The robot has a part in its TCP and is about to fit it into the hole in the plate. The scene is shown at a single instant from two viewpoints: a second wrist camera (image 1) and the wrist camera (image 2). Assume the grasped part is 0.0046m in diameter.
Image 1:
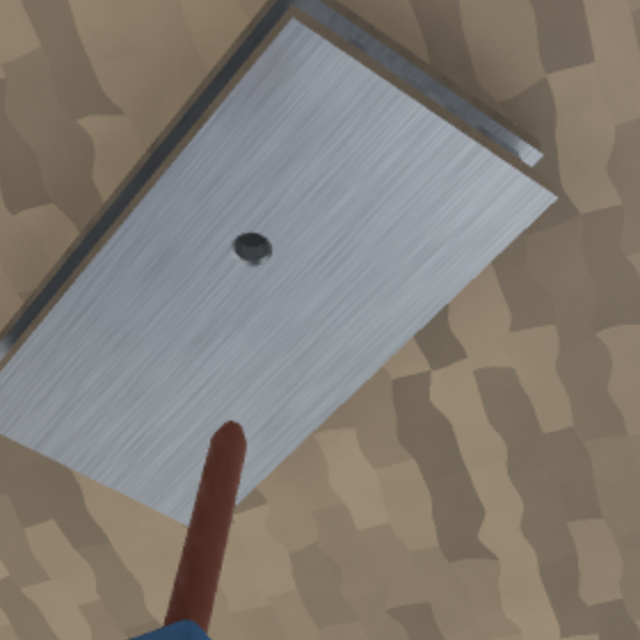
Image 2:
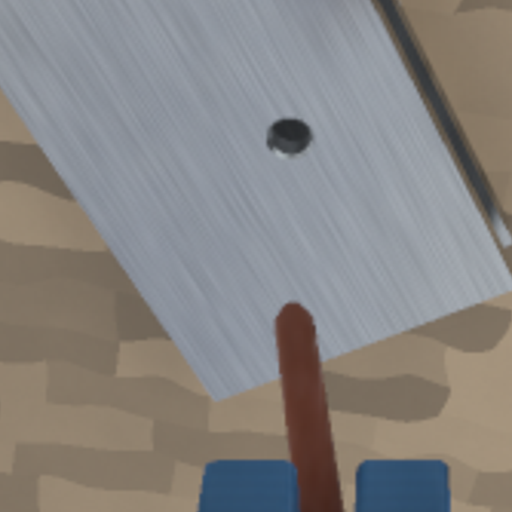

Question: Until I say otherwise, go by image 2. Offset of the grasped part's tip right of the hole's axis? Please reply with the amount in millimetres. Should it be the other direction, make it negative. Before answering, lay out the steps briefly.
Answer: Tip at [292, 311], hole at [290, 138]
Gap along the axis ≈ 41.0 mm
Pushed straight in, it lands at [310, 138]
Its miss has a component of 20.5 px right
Scale that way ≈ 7.4 px/mm
Offset = 20.5 / 7.4 = 2.8 mm
=> 2.8

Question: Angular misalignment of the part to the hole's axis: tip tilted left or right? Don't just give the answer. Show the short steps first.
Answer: Tip at [292, 311]
30 mm back along its center line: [314, 468]
If it were straight, that would be at [274, 482]
The difference has a component of 37.6 px right
At about 10.01 px/mm, that's 37.6 / 10.01 = 3.8 mm
Its back end leans asin(3.8 / 30) = 7° that way, so its tip points left
=> Left

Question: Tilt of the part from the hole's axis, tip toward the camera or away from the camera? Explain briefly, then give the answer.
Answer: Tip at [292, 311]
30 mm back along its center line: [314, 468]
If it were straight, that would be at [274, 482]
The difference has a component of 16.5 px toward the camera
At about 7.57 px/mm, that's 16.5 / 7.57 = 2.2 mm
Its back end leans asin(2.2 / 30) = 4° that way, so its tip points away from the camera
=> Away
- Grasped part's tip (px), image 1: [232, 429]
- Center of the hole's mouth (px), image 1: [251, 249]
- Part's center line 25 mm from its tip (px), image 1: [196, 582]
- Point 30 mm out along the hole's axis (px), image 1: [245, 383]
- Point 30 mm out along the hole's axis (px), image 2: [274, 259]
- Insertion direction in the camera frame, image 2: [-0.01, -0.59, 0.80]
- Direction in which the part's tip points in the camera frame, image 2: [-0.15, -0.54, 0.83]
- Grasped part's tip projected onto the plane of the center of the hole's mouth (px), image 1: [242, 236]
